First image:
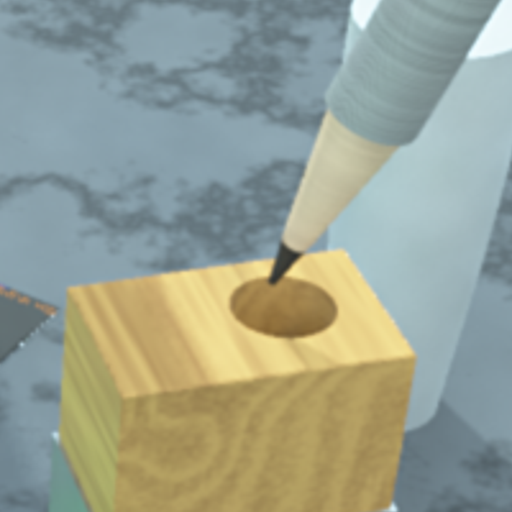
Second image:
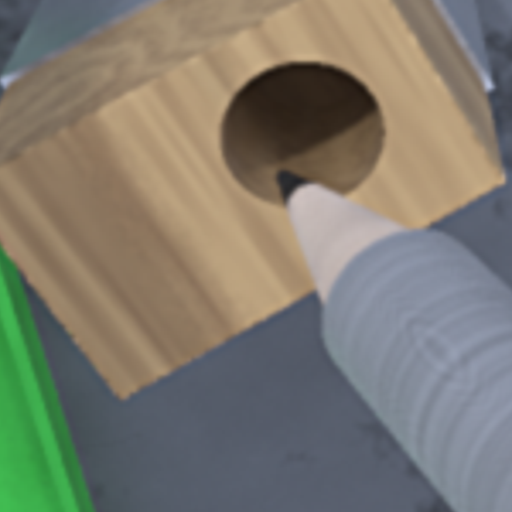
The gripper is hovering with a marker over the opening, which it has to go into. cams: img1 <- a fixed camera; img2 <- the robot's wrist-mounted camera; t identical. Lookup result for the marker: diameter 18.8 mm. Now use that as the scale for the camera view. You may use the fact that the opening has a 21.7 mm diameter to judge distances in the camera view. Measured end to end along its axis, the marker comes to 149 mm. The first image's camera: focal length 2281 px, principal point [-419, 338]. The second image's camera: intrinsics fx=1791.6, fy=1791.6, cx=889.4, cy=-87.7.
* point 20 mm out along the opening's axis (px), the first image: [293, 226]
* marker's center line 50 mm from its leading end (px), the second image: [421, 326]
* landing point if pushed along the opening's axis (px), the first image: [268, 312]
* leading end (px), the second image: [282, 176]
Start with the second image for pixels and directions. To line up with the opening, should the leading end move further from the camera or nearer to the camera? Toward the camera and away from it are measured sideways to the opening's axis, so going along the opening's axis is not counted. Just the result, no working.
nearer
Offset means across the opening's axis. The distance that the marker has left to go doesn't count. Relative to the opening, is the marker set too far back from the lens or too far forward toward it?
Too far back from the lens, 3 mm.
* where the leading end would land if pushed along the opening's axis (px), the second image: [284, 154]
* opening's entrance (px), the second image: [303, 135]
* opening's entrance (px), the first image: [283, 306]
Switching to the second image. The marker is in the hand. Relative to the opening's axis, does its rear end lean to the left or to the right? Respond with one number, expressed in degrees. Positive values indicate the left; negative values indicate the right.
-18.8
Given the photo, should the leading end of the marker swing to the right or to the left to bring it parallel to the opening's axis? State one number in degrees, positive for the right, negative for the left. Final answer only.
18.8
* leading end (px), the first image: [271, 282]
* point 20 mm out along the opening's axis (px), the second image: [299, 192]
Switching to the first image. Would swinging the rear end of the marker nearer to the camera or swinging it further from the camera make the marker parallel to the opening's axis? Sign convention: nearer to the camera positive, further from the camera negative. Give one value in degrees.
-0.9
